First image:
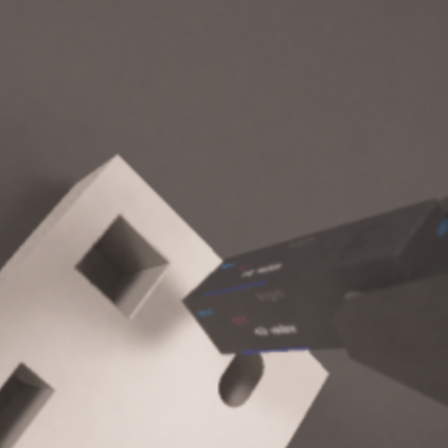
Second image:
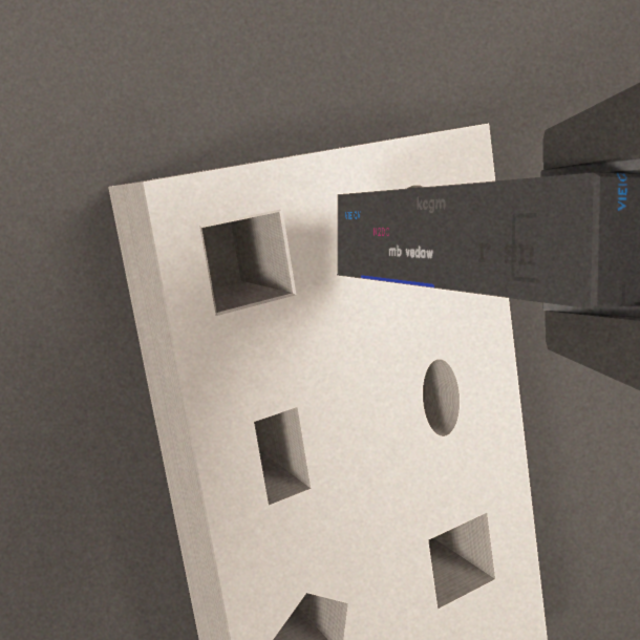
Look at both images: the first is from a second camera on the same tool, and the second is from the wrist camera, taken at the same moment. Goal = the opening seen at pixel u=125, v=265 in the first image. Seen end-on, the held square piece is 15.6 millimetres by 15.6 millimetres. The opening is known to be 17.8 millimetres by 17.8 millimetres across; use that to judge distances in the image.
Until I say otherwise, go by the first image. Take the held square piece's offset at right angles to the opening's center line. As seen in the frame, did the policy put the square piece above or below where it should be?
Below

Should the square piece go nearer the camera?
Yes

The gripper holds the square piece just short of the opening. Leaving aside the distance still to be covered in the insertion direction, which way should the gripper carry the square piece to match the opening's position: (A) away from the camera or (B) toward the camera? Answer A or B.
B

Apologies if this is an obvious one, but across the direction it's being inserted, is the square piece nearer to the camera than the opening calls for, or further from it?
further

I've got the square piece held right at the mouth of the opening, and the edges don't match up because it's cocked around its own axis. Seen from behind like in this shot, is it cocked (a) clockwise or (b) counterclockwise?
a

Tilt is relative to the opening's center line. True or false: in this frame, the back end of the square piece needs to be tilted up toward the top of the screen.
False
